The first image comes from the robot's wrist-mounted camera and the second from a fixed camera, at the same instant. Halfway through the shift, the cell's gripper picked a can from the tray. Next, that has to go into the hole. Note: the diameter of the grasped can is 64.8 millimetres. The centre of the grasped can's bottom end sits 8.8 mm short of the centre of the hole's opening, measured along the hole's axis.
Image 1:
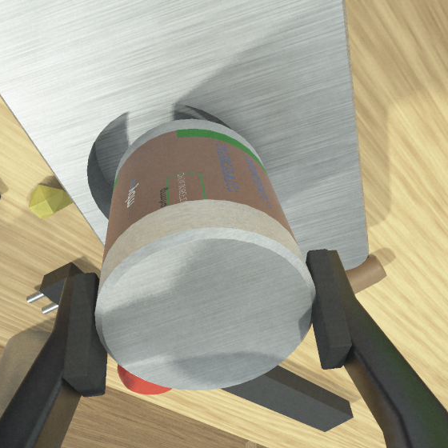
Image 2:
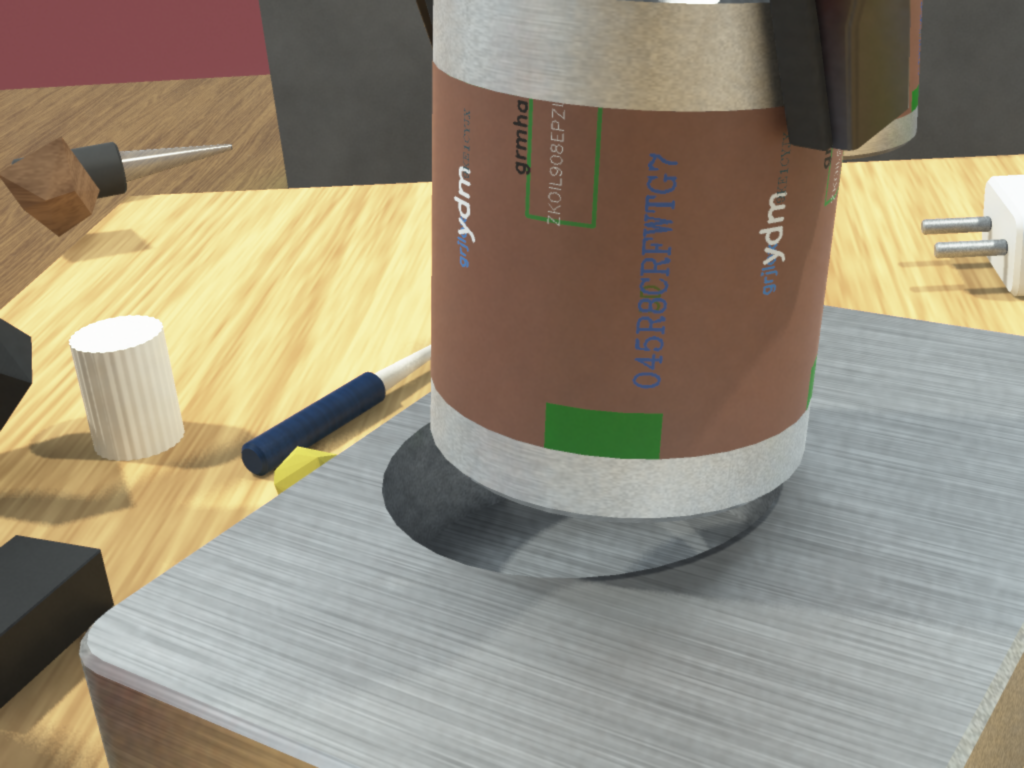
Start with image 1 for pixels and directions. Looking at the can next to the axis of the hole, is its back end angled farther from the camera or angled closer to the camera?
closer
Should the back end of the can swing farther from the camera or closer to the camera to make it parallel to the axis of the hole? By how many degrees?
6° farther
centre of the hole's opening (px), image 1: [173, 184]
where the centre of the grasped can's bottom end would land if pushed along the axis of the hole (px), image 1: [192, 181]
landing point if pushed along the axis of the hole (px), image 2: [618, 479]
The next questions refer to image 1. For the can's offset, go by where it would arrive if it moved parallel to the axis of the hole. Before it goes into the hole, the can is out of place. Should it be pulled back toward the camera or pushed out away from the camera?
Pushed out
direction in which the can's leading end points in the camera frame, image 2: [-0.03, 0.91, 0.41]
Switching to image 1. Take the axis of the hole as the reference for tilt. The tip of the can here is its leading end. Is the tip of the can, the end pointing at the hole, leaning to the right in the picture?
No
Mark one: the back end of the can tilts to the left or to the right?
right
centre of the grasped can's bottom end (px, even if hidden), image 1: [192, 193]
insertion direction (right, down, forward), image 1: [-0.11, -0.71, 0.69]
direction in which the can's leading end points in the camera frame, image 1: [-0.17, -0.63, 0.75]
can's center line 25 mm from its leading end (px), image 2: [624, 302]
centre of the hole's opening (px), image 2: [581, 465]
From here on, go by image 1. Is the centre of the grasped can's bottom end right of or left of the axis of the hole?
right
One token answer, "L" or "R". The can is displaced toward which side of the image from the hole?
R
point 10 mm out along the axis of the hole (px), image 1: [173, 197]
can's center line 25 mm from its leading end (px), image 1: [197, 223]
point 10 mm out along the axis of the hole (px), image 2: [578, 416]
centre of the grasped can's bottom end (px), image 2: [615, 435]
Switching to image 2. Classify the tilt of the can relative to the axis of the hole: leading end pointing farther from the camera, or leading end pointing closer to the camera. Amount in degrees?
1° closer
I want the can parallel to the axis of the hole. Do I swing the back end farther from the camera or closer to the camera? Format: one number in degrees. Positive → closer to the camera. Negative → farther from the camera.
1
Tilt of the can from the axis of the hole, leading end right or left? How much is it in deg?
6° left
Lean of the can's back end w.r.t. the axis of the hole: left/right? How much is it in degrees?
6° right
